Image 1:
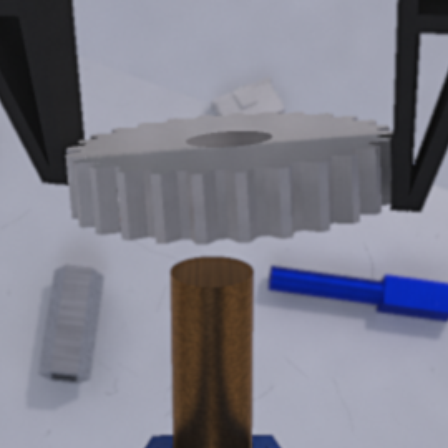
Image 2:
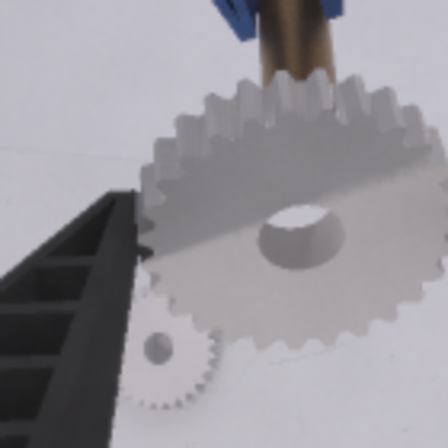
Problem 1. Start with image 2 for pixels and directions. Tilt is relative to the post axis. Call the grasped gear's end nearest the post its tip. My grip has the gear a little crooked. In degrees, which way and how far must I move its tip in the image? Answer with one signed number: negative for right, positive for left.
-4.4°
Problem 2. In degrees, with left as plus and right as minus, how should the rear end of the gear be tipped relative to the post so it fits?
+4.4°
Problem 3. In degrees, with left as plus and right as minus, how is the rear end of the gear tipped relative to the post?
-4.4°
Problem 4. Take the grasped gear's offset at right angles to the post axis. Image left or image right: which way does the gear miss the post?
Image left
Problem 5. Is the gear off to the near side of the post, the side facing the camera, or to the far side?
far
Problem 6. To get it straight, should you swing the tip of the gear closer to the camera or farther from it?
farther
